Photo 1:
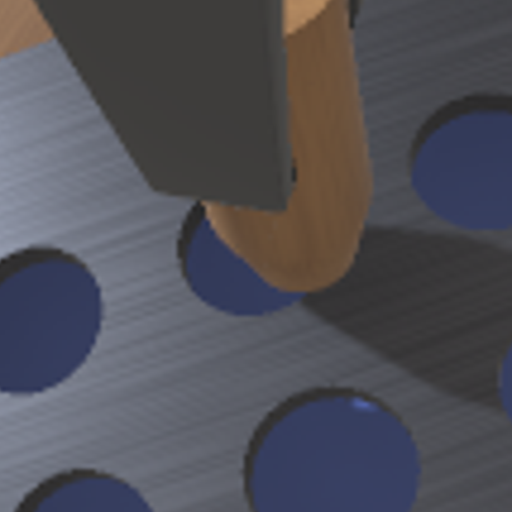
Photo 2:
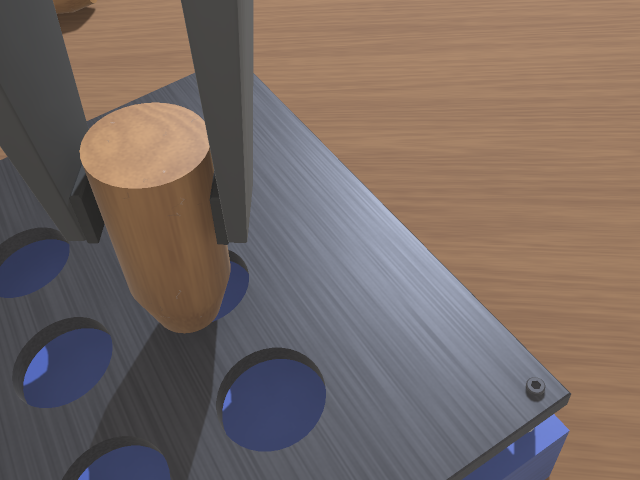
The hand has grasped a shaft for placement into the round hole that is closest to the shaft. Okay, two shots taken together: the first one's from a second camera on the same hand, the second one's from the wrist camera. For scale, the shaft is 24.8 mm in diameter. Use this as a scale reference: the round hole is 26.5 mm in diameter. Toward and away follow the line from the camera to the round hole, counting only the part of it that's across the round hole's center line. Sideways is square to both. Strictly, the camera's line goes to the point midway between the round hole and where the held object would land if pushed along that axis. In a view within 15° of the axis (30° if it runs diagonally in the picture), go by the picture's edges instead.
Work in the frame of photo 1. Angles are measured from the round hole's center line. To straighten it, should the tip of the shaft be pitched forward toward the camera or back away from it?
The tip should be pitched back away from the camera.
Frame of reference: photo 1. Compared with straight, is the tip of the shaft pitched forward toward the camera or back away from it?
The tip is pitched forward toward the camera.
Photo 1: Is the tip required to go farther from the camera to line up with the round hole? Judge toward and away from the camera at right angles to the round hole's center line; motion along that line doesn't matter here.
Yes
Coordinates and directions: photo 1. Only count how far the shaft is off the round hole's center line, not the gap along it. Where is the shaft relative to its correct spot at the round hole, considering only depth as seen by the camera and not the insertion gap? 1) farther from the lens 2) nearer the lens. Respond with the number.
2
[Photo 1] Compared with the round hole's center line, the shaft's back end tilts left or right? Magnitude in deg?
4.9° right
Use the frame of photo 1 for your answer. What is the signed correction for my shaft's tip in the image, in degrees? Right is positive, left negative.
4.9°
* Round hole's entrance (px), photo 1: [255, 240]
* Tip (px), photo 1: [303, 247]
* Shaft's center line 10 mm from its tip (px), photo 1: [293, 209]
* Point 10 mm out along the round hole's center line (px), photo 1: [240, 211]
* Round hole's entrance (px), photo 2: [202, 284]
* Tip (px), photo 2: [188, 305]
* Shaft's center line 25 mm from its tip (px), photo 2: [172, 245]
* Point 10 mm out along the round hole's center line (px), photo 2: [191, 262]
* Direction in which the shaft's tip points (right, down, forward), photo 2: [-0.02, 0.64, 0.77]
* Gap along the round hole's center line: 4 mm
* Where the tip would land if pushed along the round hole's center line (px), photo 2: [192, 313]
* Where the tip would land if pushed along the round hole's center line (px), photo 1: [308, 257]
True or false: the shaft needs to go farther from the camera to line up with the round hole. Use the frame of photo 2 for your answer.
True
